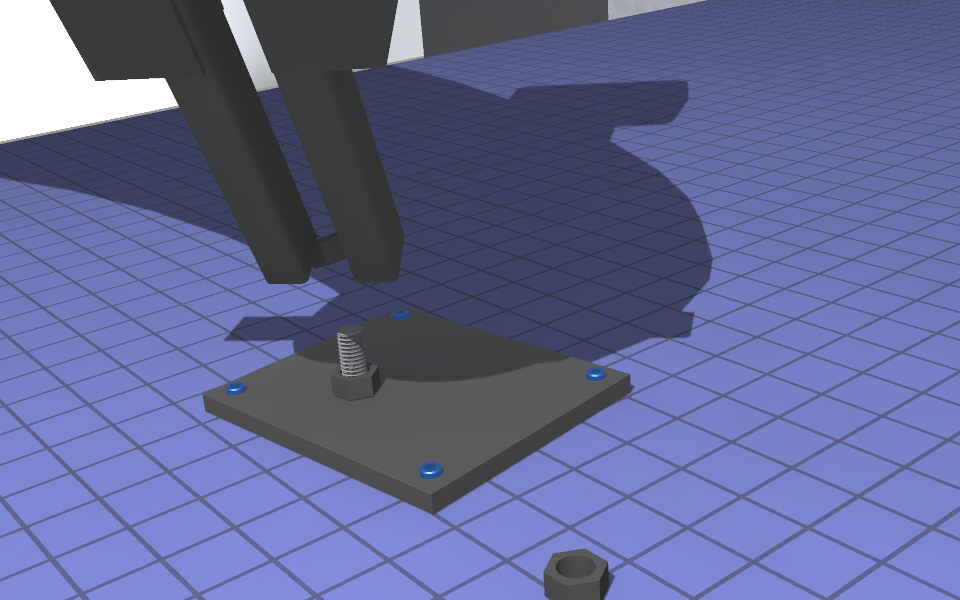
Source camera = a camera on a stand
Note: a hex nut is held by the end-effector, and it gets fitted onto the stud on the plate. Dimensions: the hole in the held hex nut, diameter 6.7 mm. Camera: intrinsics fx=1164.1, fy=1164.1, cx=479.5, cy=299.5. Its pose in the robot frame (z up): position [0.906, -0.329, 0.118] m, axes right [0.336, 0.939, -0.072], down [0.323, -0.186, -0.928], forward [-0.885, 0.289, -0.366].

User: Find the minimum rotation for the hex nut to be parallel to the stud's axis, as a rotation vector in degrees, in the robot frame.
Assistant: [-12, 15, 0]
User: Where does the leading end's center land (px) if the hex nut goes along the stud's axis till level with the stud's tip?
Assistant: (347, 334)
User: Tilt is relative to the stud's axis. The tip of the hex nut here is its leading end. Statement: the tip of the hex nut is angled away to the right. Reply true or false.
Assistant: true
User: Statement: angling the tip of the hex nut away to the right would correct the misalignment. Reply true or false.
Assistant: false
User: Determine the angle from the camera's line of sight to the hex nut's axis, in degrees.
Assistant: 84°
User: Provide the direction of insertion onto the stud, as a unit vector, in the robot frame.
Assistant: [0.00, 0.00, -1.00]
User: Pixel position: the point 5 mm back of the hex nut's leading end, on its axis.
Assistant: (328, 237)
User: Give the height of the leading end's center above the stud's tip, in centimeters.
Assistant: 1.76 cm
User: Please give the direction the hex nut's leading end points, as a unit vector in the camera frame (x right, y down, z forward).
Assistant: [0.35, 0.92, 0.19]
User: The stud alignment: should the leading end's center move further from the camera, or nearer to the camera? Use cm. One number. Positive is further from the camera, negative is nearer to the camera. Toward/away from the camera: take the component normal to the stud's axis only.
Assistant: +0.30
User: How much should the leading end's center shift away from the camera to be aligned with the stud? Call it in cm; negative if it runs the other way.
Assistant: +0.30
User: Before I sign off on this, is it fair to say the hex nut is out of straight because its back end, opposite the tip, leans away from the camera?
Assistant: Yes
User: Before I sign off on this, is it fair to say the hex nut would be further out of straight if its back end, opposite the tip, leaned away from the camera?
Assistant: Yes
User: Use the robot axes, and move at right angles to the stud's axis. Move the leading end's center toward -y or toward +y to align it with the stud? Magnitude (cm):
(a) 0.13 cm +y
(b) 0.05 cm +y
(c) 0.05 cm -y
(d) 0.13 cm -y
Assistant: a
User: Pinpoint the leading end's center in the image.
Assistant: (337, 259)
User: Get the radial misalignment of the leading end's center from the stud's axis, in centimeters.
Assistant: 0.31 cm
